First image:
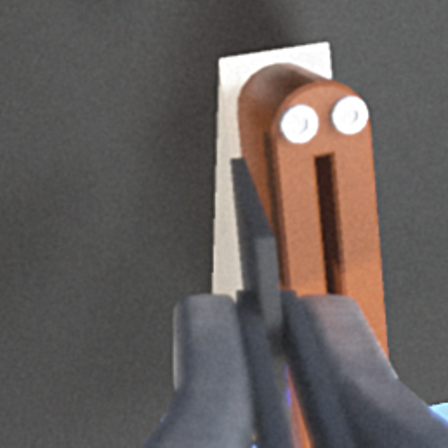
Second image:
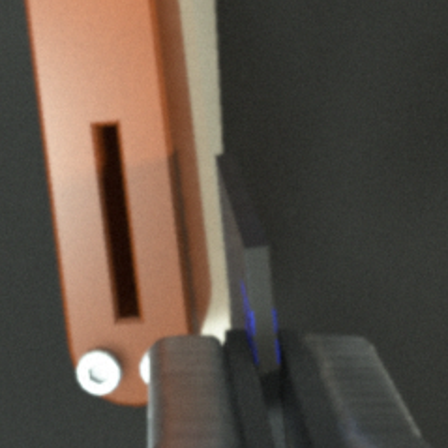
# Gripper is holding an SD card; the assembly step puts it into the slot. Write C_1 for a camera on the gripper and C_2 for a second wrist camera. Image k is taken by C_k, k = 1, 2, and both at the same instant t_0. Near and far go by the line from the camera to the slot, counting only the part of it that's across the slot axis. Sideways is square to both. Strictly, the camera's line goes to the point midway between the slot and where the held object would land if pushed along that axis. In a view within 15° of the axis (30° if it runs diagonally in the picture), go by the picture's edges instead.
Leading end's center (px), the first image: [244, 237]
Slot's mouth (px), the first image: [330, 232]
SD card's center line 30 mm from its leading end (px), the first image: [272, 339]
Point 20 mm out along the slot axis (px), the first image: [390, 289]
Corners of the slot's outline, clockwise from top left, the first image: [315, 157], [331, 154], [344, 304], [328, 308]
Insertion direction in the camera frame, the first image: [-0.25, -0.13, 0.96]
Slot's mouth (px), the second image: [117, 223]
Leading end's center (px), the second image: [233, 251]
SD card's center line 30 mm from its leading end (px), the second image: [266, 372]
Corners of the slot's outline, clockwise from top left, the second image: [94, 126], [116, 124], [139, 319], [118, 320]
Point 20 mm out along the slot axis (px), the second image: [76, 281]
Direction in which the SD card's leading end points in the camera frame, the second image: [-0.06, -0.11, 0.99]
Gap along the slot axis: 3.1 mm
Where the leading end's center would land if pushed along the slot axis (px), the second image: [235, 243]
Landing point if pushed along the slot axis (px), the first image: [238, 229]

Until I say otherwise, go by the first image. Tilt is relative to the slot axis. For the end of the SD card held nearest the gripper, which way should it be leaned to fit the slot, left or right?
right

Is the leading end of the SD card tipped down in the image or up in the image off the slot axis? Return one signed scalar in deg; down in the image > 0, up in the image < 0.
1.2

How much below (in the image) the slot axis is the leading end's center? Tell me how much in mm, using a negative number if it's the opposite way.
-1.9

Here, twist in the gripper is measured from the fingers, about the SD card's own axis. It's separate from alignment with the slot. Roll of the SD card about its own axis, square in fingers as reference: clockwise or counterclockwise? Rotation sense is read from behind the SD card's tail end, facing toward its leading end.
Counterclockwise
